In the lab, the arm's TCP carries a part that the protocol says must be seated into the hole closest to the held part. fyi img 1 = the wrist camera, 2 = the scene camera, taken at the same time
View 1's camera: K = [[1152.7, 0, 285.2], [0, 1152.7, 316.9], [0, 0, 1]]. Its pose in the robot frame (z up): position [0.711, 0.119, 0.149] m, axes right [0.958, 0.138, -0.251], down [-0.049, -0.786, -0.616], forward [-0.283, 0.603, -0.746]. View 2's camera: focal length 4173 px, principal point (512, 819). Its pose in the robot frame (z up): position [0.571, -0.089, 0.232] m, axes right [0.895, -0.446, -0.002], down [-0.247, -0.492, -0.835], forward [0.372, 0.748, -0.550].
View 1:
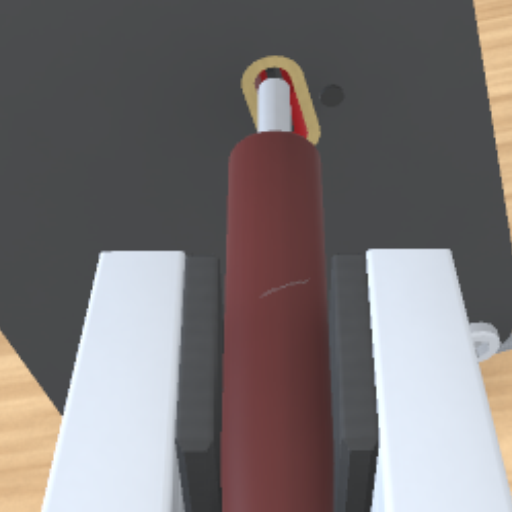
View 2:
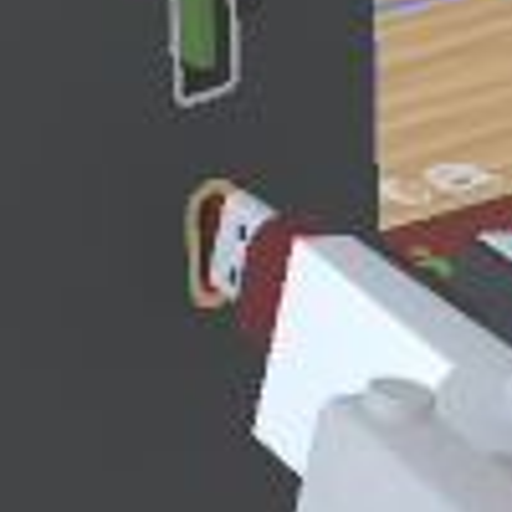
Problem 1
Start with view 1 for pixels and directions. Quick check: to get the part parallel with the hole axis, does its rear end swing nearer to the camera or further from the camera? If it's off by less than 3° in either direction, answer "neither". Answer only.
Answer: neither
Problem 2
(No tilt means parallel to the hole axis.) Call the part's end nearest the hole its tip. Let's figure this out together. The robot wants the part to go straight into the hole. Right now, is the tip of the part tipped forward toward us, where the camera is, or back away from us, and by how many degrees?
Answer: Forward toward us, 2 degrees.
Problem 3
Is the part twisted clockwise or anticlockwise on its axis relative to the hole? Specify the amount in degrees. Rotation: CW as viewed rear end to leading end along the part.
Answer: Clockwise, 14°
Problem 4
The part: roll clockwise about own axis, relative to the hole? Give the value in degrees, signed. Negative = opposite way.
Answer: 14
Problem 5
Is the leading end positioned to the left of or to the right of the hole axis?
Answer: Left
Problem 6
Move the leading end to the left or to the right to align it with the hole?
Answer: Right
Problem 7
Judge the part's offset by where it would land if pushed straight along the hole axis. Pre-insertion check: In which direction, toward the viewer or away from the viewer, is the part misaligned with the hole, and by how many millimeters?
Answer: Toward the viewer, 1.5 mm
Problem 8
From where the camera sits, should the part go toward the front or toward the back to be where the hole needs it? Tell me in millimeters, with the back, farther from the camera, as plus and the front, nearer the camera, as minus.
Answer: +1.5 mm
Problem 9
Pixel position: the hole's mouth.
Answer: (281, 108)
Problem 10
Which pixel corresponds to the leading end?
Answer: (274, 115)
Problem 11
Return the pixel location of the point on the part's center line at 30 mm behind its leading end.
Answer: (277, 428)
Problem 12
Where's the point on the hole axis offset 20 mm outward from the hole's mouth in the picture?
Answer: (315, 281)
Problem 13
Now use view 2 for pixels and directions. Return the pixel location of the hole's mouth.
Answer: (213, 243)
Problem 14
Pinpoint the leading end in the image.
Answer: (228, 237)
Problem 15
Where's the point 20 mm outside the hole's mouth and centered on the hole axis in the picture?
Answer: (377, 328)
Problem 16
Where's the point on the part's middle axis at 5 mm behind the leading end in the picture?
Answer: (262, 262)
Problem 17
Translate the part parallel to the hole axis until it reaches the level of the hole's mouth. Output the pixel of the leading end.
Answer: (207, 227)
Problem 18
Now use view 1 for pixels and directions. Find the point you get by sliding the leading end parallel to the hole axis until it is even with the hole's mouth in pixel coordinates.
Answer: (270, 96)
